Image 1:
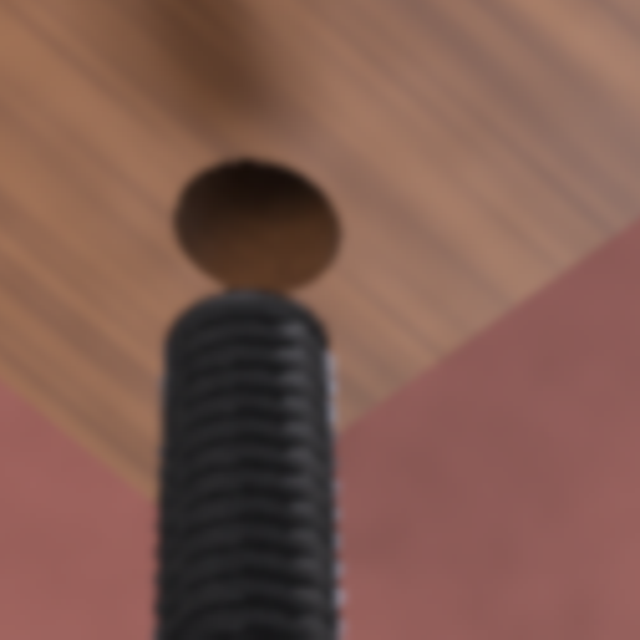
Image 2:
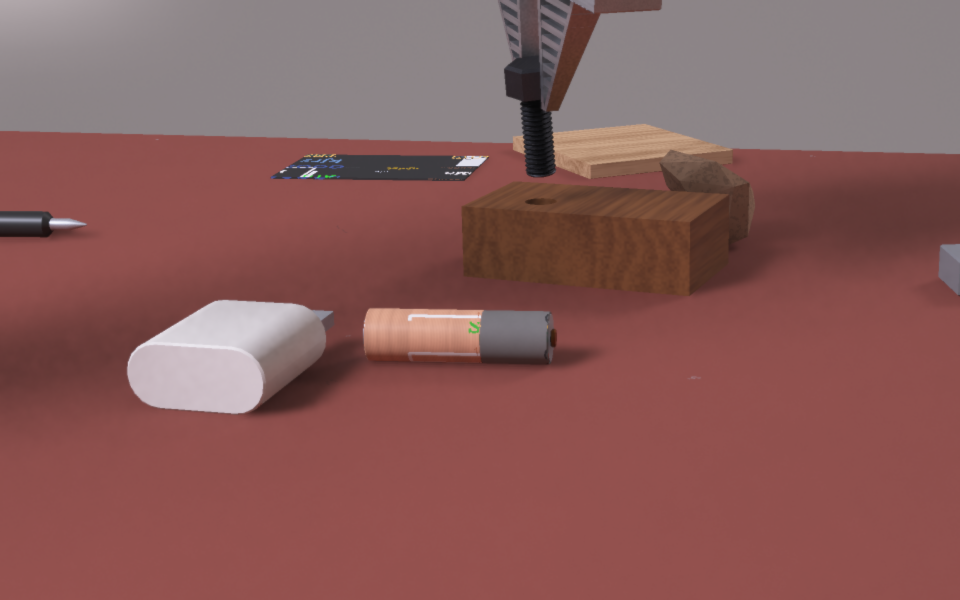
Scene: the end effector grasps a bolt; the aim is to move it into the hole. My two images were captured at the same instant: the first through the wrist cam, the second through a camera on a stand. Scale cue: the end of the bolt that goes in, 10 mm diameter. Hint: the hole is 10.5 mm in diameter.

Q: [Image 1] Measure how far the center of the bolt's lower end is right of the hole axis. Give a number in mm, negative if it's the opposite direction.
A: 1

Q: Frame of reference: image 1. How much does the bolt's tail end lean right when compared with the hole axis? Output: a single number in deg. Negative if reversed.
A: 9

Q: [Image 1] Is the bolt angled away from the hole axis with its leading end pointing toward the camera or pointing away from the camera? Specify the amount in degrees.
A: Toward, 6 deg

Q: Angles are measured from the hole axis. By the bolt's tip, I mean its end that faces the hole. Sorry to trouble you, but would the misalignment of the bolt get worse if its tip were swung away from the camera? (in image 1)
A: No
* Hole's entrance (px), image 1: [256, 227]
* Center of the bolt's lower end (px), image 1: [247, 343]
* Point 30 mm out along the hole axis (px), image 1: [179, 635]
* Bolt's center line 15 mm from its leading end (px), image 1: [247, 577]
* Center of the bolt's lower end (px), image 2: [541, 172]
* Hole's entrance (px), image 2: [540, 201]
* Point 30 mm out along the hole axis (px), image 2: [539, 109]
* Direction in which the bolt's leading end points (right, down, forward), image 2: [0.09, 0.90, 0.42]
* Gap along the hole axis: 10 mm
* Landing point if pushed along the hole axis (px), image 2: [541, 201]
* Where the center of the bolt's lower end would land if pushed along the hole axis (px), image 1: [268, 228]
